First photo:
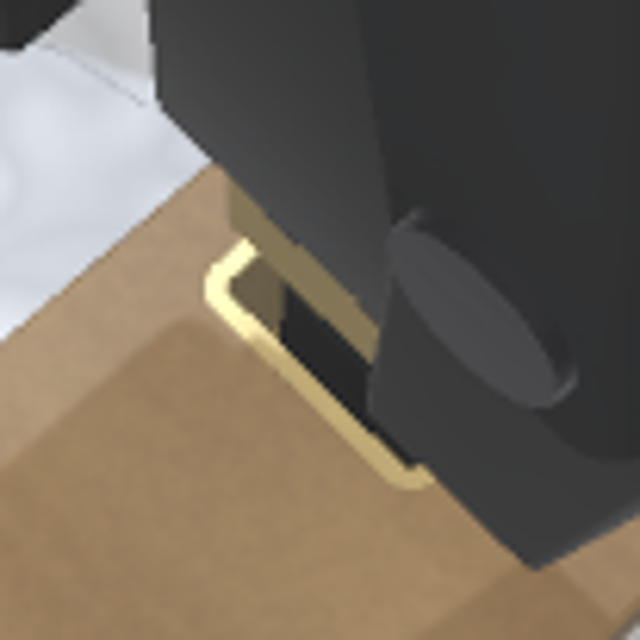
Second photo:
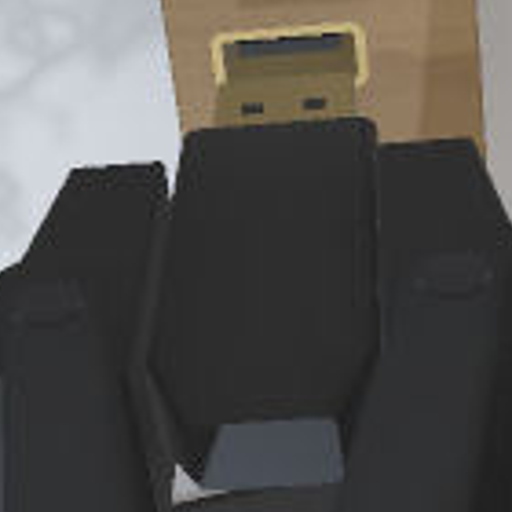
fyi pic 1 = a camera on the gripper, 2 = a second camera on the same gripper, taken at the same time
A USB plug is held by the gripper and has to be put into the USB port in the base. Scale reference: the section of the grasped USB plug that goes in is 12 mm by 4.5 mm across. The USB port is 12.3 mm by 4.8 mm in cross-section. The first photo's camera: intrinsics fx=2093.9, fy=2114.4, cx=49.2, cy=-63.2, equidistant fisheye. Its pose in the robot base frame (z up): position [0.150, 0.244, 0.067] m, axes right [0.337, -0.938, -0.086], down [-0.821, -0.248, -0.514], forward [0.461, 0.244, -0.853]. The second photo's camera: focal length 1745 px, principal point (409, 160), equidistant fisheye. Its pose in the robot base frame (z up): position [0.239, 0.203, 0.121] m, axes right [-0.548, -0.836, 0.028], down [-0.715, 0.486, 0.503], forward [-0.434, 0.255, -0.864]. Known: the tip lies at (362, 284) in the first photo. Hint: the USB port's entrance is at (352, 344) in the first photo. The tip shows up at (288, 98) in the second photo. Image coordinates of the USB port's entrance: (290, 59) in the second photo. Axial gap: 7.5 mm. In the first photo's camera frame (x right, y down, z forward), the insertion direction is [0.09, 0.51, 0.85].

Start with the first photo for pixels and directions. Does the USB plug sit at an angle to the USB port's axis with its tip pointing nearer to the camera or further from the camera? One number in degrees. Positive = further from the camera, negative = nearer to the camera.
0.0
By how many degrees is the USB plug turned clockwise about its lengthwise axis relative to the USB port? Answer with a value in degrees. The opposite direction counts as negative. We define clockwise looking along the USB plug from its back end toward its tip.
0.0
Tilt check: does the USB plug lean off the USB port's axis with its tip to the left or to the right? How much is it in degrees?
0.0 deg
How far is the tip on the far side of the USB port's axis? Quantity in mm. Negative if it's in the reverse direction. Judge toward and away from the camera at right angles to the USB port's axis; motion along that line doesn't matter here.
-0.1
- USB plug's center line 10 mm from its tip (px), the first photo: (374, 185)
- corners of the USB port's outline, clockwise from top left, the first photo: (221, 286), (296, 219), (486, 401), (411, 474)
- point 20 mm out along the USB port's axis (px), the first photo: (377, 155)
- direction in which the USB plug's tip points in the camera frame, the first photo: [0.09, 0.51, 0.85]
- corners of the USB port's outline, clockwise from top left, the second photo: (220, 42), (354, 31), (358, 77), (227, 88)
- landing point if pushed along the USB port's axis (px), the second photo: (291, 59)
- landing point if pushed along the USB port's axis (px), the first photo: (353, 345)
